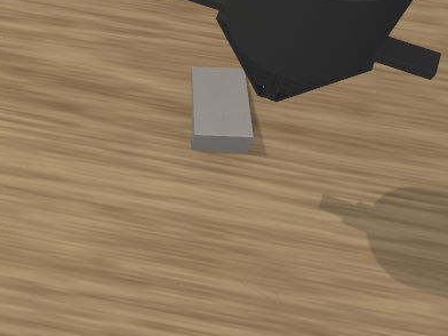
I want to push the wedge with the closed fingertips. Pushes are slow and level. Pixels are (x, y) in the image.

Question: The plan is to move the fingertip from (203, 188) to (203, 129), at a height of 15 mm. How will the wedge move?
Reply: It slides, and turns clockwise by about 20° (seen from above).
